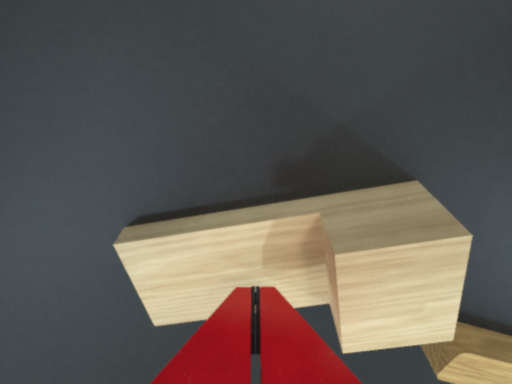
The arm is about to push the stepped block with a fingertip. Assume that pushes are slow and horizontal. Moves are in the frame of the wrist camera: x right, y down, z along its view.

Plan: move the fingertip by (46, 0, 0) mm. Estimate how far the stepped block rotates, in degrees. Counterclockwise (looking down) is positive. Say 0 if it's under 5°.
0

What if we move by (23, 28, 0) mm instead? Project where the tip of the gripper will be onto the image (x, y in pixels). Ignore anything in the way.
(308, 362)

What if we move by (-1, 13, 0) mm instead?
(253, 325)

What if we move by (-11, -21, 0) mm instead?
(229, 246)
